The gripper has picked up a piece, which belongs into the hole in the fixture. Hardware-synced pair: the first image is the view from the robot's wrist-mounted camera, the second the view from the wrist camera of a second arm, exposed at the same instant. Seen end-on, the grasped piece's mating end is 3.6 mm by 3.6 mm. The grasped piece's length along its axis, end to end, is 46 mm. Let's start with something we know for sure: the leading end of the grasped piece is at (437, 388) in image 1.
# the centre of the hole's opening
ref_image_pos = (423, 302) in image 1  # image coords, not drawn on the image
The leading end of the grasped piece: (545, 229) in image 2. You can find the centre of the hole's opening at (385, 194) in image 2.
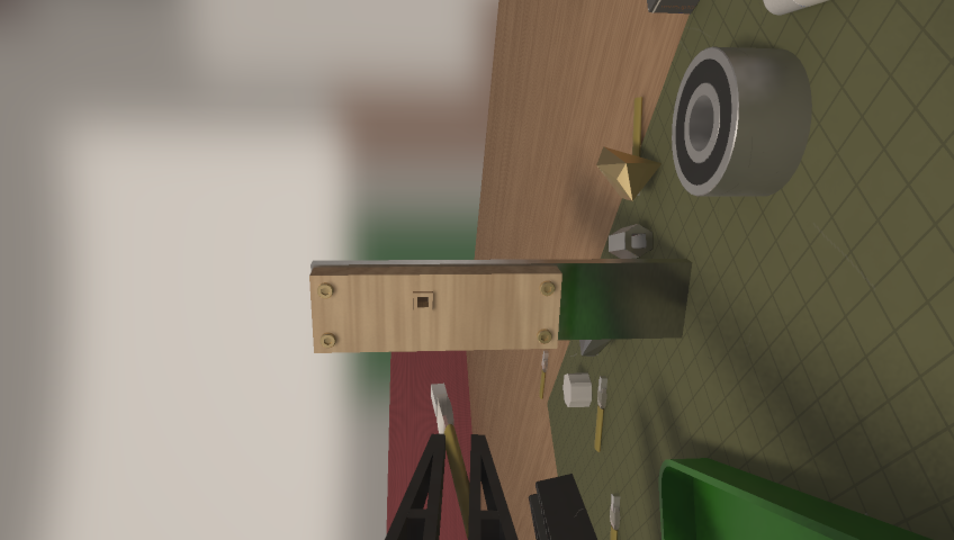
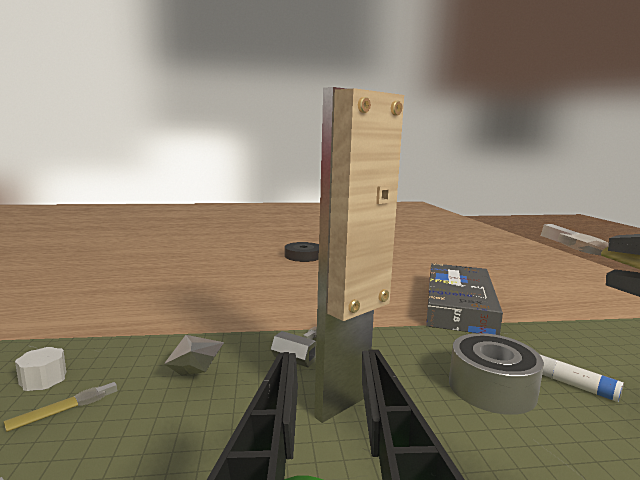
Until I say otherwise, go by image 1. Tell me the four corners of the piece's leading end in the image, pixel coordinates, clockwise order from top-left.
(430, 384), (444, 382), (443, 393), (430, 394)
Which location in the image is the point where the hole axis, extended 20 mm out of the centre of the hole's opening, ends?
(423, 323)
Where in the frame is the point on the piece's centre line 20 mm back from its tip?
(450, 440)
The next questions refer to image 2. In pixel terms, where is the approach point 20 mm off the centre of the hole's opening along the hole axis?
(425, 201)
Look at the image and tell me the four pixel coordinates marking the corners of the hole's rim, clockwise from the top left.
(382, 190), (388, 189), (387, 199), (381, 200)
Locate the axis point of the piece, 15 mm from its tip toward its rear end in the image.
(595, 246)
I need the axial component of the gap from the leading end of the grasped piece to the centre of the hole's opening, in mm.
64.4
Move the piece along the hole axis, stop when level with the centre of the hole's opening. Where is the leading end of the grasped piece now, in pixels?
(383, 201)
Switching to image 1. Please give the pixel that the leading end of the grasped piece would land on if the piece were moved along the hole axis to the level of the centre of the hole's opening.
(431, 303)
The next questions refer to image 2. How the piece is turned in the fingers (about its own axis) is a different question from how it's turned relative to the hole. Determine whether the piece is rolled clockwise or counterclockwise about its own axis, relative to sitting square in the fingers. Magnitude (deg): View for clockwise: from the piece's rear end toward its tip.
Unclear from this view: probably between 13° clockwise and 16° counterclockwise. I'd look again from closer, or from another side.
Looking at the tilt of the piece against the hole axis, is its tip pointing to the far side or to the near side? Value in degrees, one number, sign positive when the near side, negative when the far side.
-9
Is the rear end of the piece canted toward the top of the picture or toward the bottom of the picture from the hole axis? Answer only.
Down
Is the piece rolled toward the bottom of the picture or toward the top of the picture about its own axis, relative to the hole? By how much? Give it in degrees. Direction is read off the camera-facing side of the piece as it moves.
Unclear from this view: probably between 23° up and 6° down. A closer look or another angle would help.
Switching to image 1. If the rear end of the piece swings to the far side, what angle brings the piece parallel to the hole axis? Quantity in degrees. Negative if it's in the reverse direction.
-11
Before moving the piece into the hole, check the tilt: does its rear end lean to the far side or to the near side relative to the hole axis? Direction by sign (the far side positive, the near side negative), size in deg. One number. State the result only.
11
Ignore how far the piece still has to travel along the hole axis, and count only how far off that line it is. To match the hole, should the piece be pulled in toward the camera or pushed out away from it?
Pulled in
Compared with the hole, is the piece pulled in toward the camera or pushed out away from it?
Pushed out
